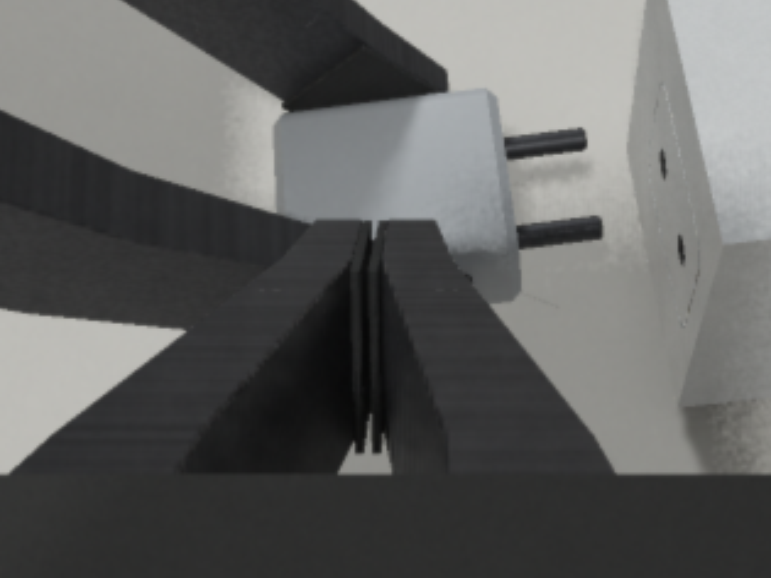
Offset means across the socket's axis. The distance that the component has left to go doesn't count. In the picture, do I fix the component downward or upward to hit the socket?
Fix it downward in the picture.
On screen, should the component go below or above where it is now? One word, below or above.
below
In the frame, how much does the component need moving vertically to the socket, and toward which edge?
6.1 mm, toward the bottom edge
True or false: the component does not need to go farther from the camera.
False
